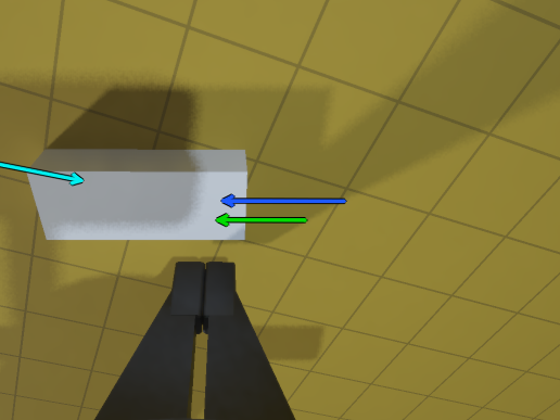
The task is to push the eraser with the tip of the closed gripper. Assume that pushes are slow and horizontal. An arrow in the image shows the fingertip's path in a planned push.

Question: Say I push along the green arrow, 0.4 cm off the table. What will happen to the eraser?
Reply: It slides, and turns clockwise by about 10° (seen from above).
